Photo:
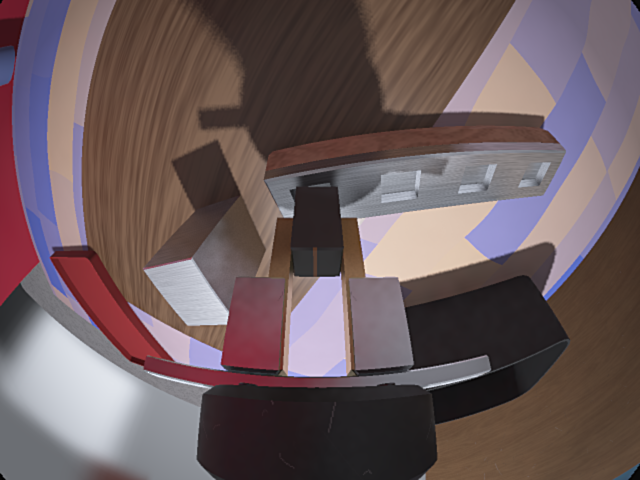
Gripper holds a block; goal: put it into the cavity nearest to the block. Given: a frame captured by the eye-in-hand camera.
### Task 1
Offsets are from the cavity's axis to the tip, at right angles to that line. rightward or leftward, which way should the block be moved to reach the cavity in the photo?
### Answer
leftward

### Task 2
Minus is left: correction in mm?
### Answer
-2 mm

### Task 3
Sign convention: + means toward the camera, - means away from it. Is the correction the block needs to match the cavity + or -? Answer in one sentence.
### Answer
The correction is -.

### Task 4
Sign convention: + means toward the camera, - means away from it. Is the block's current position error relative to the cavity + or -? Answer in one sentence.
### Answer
The error is +.

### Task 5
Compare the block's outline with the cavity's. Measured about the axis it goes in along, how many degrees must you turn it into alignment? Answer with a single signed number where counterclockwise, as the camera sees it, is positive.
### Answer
+12 degrees

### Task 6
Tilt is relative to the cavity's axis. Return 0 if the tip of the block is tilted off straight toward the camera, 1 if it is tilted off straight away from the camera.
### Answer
1

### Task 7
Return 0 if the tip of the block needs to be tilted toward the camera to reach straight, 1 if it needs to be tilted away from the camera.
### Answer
0

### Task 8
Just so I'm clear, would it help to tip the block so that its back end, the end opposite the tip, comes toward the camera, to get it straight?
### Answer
No
